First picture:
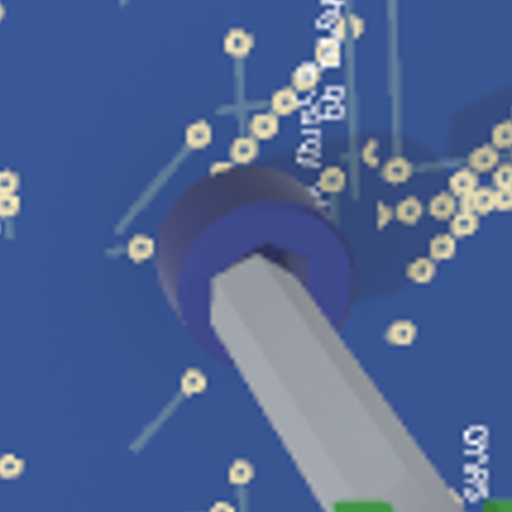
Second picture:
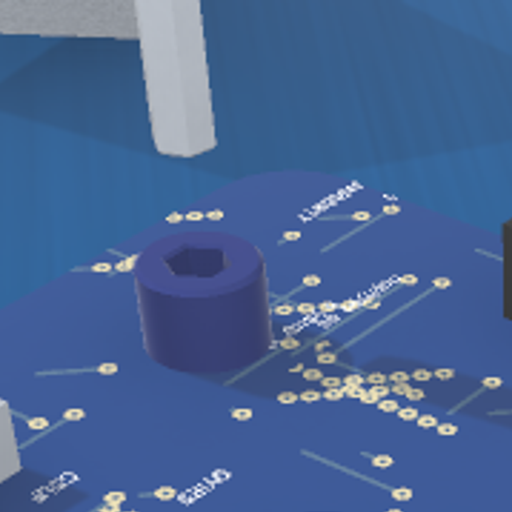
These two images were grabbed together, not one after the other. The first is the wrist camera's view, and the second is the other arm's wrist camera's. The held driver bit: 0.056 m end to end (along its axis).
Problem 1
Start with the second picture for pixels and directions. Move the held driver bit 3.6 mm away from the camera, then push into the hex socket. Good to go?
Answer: No. That move goes the wrong way. Turn the held driver bit 8° counterclockwise, as seen from its back end. Shift the held driver bit 3.6 mm toward the camera. Then guide it straight in.
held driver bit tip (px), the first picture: (251, 297)
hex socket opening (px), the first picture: (269, 289)
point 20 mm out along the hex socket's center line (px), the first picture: (361, 423)
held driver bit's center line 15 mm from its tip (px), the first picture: (320, 401)
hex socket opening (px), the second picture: (198, 259)
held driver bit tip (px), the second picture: (184, 145)
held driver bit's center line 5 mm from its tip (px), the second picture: (176, 81)
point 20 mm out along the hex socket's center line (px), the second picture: (166, 2)
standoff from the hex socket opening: 7.6 mm
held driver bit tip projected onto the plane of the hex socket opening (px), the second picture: (196, 237)
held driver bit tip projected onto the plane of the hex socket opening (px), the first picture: (221, 251)
